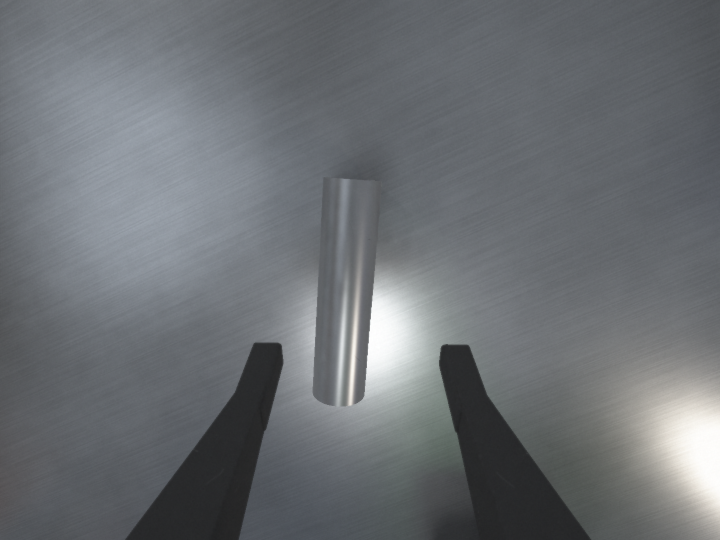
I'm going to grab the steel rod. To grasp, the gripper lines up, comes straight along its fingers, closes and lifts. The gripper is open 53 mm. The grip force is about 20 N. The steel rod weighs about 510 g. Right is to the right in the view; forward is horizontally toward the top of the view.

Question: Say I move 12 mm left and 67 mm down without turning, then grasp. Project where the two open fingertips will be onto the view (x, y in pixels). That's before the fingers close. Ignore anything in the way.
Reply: (285, 296) and (391, 297)

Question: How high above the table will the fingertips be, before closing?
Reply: 12 mm

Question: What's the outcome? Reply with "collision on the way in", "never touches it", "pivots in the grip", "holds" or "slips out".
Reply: holds

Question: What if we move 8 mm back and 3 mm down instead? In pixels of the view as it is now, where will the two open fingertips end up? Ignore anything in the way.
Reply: (284, 371) and (435, 373)

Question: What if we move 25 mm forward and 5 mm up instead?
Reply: (276, 286) and (446, 288)

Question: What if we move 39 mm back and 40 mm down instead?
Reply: (303, 395) and (419, 396)

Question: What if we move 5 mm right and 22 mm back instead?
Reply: (299, 411) and (451, 412)

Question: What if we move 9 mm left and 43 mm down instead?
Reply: (280, 311) and (400, 312)

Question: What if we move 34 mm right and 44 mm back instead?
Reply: (381, 467) and (527, 468)

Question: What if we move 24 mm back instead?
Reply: (285, 417) and (436, 418)
